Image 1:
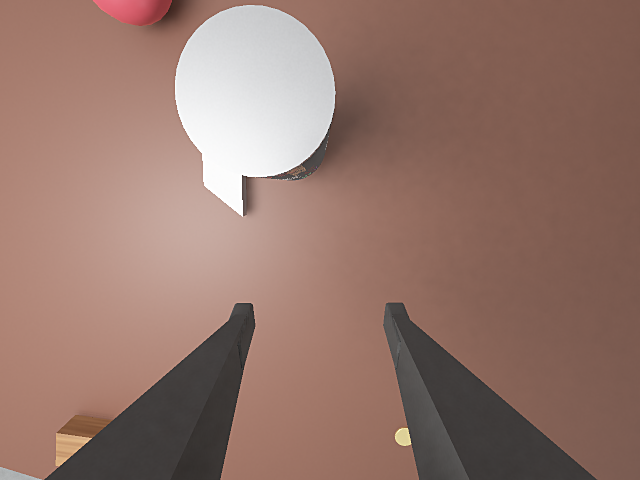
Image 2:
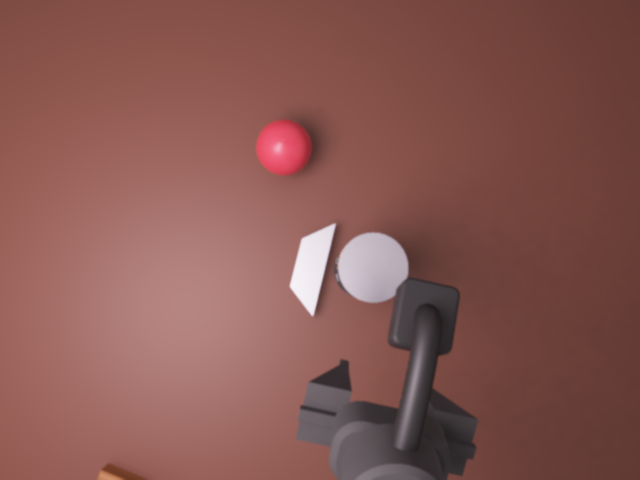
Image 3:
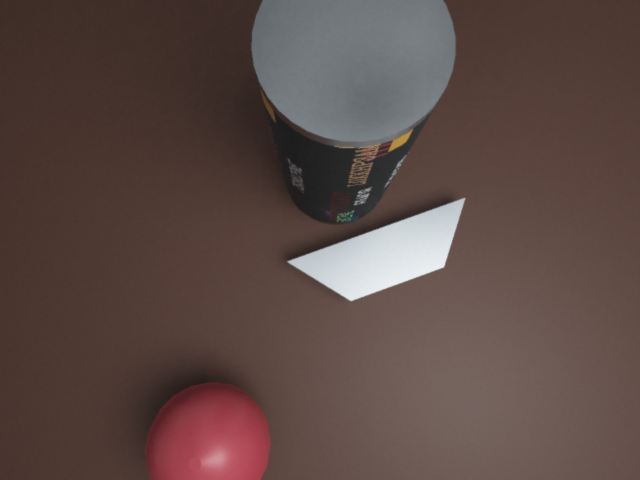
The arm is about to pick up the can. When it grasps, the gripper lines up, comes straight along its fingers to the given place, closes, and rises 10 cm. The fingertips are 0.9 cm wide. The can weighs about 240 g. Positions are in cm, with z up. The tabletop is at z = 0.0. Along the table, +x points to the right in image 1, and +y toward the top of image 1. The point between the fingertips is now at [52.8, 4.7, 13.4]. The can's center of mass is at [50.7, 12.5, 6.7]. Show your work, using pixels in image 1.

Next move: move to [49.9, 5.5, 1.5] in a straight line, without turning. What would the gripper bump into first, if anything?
Path of the gripper's tip: [319, 314] to [280, 237]
Height above the table: 13.4 cm to 1.5 cm
After 11.1 cm, the body of the gripper hits the can at [207, 110].
Answer: The can
